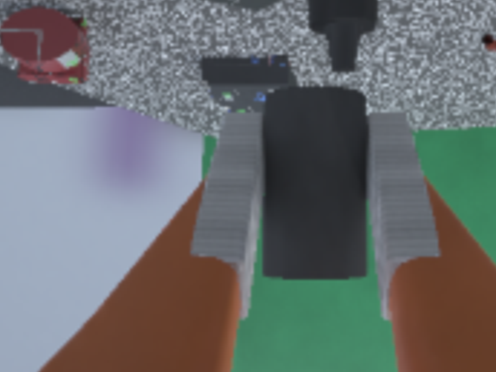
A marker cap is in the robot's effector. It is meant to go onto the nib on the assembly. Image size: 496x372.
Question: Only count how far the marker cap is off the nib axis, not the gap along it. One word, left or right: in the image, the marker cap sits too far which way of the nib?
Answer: left

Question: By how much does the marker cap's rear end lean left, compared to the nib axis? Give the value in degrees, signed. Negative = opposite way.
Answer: 0

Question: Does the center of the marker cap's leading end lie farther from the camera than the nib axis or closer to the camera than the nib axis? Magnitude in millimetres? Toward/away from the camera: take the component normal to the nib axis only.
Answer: closer, 3 mm

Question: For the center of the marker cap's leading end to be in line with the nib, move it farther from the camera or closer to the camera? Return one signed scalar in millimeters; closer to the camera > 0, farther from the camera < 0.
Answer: -3
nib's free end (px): x=343, y=70
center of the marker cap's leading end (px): x=315, y=95
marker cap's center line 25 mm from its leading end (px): x=315, y=250
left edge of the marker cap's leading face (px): x=265, y=95
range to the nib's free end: 11.2 cm
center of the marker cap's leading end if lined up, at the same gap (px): x=343, y=99
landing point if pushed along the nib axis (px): x=315, y=66
